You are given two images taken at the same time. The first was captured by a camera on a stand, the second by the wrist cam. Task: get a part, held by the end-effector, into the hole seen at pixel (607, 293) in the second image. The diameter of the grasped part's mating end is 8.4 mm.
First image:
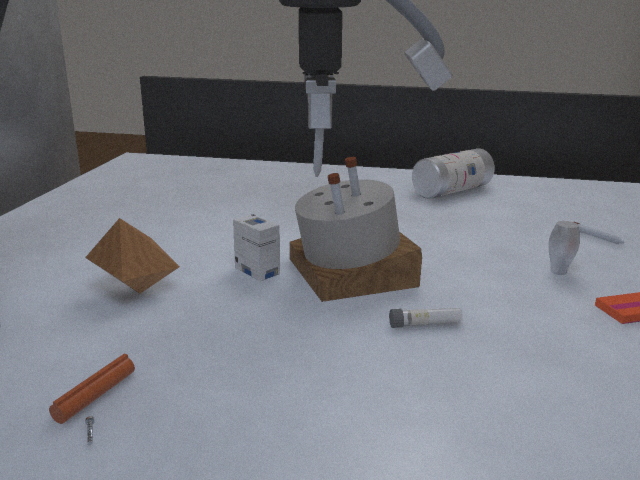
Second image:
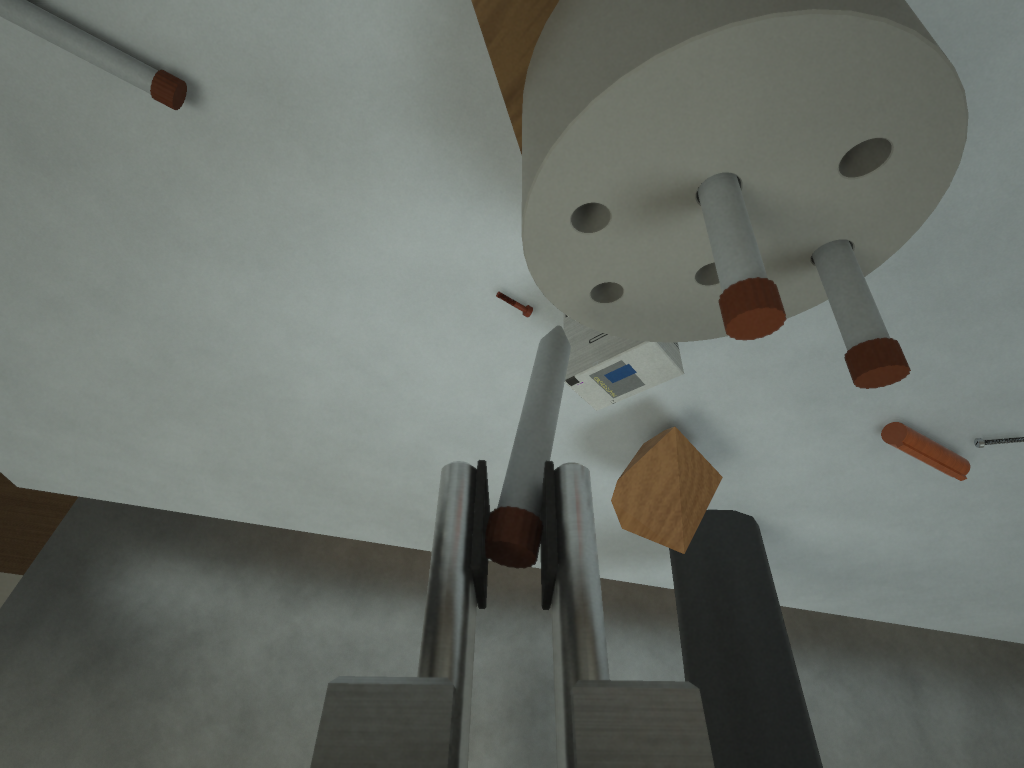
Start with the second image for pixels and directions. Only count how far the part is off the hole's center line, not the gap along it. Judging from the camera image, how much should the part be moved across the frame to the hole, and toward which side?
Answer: 13.9 mm toward the right
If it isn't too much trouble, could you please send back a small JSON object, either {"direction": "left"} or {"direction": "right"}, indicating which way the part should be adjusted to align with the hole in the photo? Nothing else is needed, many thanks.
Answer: {"direction": "right"}
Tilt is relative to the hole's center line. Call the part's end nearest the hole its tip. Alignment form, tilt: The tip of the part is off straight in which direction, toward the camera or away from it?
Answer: The tip is off straight by 16° away from the camera.
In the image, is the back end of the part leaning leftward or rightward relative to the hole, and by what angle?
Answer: Leftward, 8°
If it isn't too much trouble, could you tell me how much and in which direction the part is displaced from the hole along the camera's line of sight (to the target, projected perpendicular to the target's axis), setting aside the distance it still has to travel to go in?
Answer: 3.2 mm toward the camera
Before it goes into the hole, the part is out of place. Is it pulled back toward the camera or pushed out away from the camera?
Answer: Pulled back
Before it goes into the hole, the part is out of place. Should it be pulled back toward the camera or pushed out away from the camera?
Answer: Pushed out
